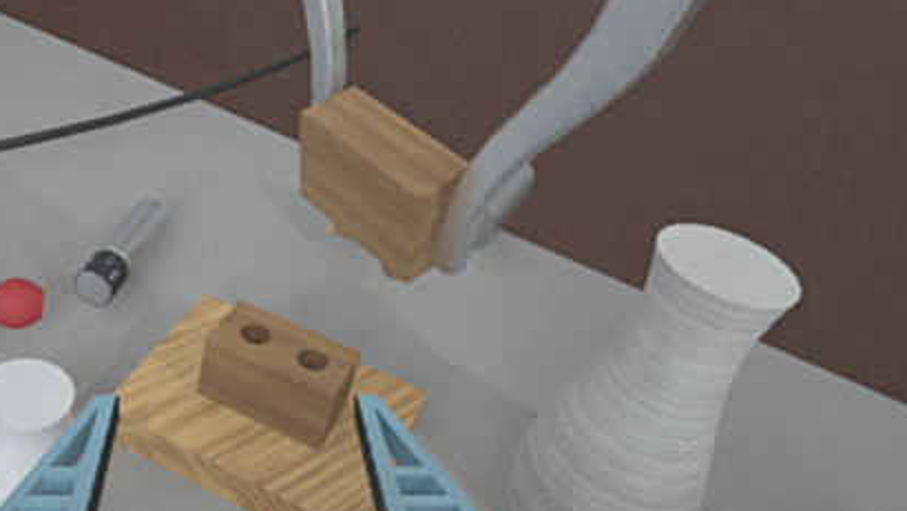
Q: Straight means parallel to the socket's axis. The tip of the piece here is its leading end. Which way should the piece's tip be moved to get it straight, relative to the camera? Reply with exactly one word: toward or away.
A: toward
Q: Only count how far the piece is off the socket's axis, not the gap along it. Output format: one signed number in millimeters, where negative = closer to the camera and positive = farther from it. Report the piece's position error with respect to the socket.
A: -1.8
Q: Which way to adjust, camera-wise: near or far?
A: Far.
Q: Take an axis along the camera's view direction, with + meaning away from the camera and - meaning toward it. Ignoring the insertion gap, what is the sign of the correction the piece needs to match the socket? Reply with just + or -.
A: +
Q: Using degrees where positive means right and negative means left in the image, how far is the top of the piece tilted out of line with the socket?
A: -8°
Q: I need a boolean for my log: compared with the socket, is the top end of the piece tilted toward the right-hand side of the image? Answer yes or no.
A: no
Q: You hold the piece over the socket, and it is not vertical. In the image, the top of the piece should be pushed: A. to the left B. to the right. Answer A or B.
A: B
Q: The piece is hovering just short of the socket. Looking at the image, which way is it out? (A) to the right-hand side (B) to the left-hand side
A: A
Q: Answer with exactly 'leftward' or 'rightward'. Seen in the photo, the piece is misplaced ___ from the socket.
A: rightward
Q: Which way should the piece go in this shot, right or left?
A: It should go left.
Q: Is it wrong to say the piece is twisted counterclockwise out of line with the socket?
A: Yes
